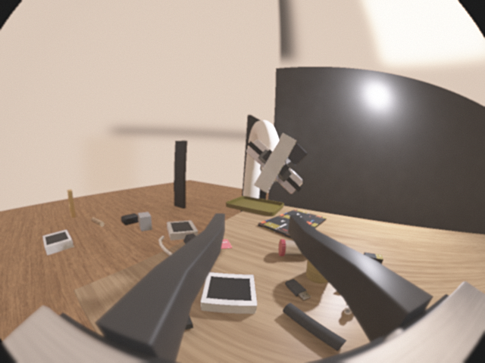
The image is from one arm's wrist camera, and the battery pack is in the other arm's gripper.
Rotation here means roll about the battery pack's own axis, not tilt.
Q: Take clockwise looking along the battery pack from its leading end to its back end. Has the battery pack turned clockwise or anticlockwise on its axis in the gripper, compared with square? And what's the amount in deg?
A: 13.2° anticlockwise
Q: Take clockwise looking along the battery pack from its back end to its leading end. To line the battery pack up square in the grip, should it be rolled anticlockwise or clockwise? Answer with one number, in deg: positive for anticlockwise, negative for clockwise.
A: 13.2
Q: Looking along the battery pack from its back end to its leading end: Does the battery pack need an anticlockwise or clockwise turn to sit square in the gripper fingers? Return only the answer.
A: anticlockwise
